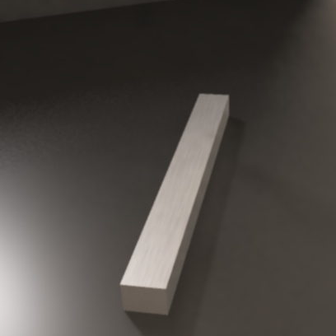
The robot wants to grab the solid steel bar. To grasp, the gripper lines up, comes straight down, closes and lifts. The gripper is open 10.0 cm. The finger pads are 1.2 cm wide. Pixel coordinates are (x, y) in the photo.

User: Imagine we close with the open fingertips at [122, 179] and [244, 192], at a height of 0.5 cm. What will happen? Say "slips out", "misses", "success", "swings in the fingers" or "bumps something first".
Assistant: success
